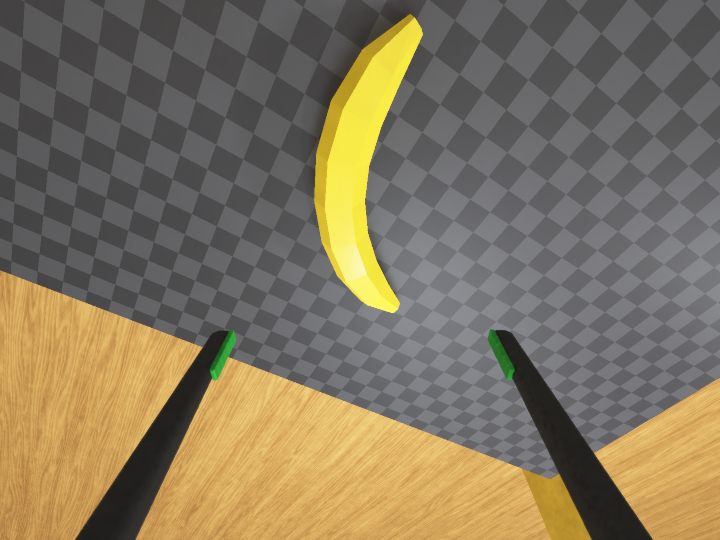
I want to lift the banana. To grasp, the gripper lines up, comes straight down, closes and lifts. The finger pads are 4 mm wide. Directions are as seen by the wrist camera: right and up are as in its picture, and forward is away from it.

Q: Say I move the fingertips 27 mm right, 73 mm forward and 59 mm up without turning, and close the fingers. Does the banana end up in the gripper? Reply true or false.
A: false

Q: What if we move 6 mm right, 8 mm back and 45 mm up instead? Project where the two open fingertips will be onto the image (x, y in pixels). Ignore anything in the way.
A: (244, 184) and (517, 184)
